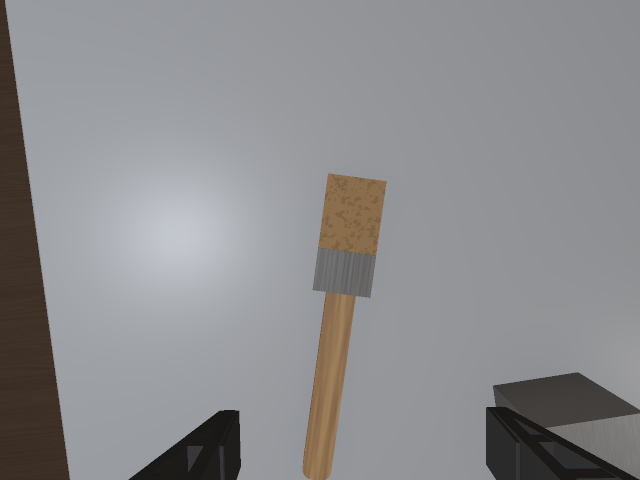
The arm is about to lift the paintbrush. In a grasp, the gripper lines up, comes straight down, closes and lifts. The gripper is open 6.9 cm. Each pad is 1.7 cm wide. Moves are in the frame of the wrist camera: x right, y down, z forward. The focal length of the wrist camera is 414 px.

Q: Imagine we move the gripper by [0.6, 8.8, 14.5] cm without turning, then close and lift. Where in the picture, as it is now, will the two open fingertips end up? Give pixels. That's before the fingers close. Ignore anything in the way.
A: [293, 468] and [402, 466]

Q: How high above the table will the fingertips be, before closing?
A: 0.8 cm

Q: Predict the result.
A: It's held firmly, and lifts cleanly.

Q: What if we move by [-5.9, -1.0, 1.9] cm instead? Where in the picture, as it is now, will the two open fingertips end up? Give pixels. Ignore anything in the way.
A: [71, 380] and [281, 377]

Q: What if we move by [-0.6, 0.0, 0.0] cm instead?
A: [218, 438] and [463, 435]

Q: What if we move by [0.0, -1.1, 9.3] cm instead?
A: [275, 327] and [411, 325]

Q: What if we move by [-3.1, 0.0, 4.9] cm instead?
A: [185, 381] and [358, 378]

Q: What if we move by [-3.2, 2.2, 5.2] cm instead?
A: [185, 431] and [355, 429]

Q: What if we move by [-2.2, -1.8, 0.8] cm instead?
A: [172, 366] and [401, 363]

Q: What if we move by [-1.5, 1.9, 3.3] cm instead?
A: [215, 447] and [406, 445]
